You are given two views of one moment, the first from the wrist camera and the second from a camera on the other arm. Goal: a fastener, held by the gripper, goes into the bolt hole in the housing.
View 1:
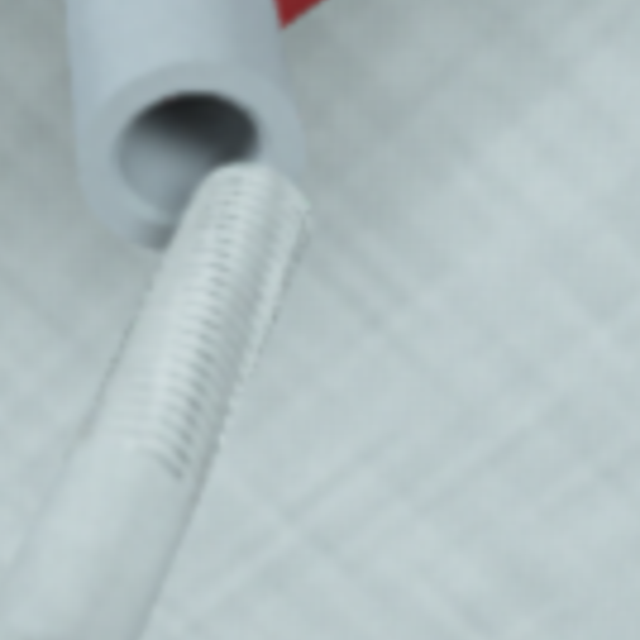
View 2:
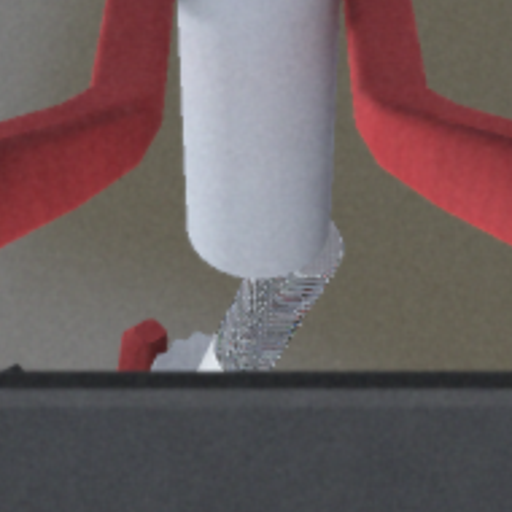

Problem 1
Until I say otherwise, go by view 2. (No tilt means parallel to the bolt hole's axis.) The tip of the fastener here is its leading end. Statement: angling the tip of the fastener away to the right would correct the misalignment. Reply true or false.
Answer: false
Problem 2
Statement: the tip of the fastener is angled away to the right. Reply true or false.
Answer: true
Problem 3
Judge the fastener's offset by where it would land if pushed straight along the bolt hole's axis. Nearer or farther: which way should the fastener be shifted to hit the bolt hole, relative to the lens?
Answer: Farther
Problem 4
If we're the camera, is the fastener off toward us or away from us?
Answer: toward us
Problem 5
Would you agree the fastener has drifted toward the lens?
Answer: Yes
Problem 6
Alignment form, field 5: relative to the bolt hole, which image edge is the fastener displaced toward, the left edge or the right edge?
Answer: Right edge
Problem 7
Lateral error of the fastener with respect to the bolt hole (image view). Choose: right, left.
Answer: Right
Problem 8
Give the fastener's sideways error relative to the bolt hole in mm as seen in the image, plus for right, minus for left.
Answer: +5.0 mm
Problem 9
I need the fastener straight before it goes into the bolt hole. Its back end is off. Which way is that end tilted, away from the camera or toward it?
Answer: Away from the camera.
